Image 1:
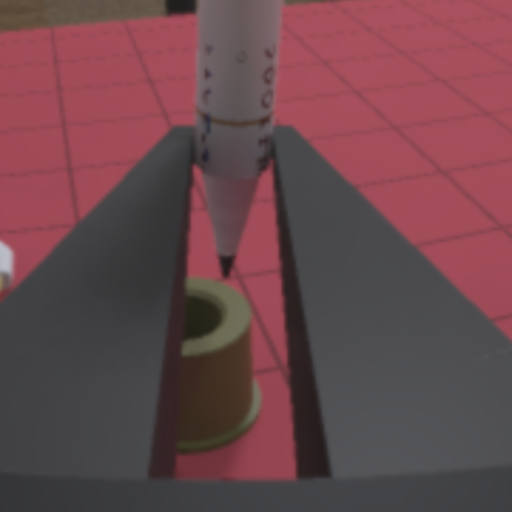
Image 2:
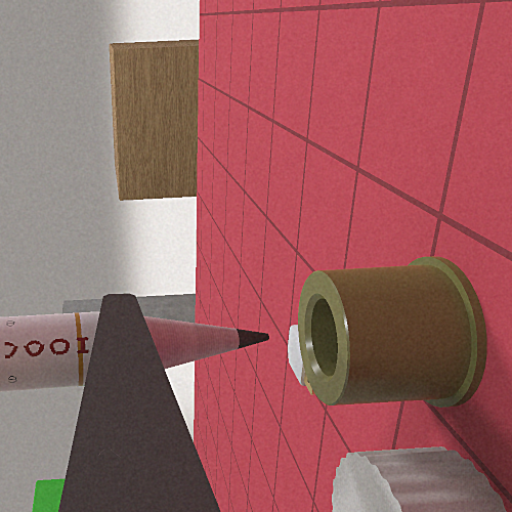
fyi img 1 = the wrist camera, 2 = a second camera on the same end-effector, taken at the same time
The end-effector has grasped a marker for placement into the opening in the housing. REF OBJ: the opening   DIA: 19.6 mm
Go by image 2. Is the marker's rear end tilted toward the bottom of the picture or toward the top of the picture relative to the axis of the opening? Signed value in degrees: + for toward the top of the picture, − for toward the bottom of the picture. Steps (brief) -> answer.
Leading end at (267, 336)
50 mm back along its center line: (43, 351)
If it were straight, that would be at (45, 349)
The difference has a component of 1.7 px toward the bottom of the picture
At about 4.63 px/mm, that's 1.7 / 4.63 = 0.4 mm
Its rear end leans asin(0.4 / 50) = 0° that way
Final answer: 0
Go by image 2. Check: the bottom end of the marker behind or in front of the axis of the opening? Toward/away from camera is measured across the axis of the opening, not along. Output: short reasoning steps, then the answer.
Image 2: leading end at (267, 336), opening at (319, 337)
Image 1: leading end at (225, 276), opening at (181, 313)
Let g be the gap along the axis, d the offset away from image 2's camera, and s the offset downward in image 2
s ≈ -0.8 mm
In image 2 it looks 11.0 mm out along the axis: 0.94 g + 0.34 d = 11.0
In image 1 it looks 10.2 mm across the axis (right is positive): -0.64 d - 0.77 s = 10.2
Solving: g = 17.1 mm, d = -15.0 mm
Final answer: in front
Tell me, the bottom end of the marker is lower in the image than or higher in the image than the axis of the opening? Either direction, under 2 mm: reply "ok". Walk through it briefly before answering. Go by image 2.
Leading end at (267, 336), opening at (319, 337)
Gap along the axis ≈ 17.2 mm
Pushed straight in, it lands at (343, 332)
Its miss has a component of 3.6 px toward the top of the picture
Scale that way ≈ 4.23 px/mm
Offset = 3.6 / 4.23 = 0.9 mm
Final answer: ok
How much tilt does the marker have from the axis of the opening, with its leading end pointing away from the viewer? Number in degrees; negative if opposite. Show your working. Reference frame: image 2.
If it were straight, the marker would be seen about 75° from end-on
It's seen about 68° from end-on
Its rear end leans 75 - 68 = 7° toward the viewer, so its leading end points away from the viewer
Final answer: 7
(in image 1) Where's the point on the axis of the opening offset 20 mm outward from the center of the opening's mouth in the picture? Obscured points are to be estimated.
(176, 243)
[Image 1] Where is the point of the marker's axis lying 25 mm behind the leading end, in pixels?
(230, 181)
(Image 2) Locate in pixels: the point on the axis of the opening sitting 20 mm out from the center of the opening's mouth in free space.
(240, 341)
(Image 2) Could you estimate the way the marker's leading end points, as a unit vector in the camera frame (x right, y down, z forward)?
[0.99, -0.05, 0.13]
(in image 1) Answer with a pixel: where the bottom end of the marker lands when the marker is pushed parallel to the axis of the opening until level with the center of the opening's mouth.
(227, 337)
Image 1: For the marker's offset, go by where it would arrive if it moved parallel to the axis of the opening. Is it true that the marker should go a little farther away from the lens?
Yes
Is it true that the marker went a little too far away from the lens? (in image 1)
No
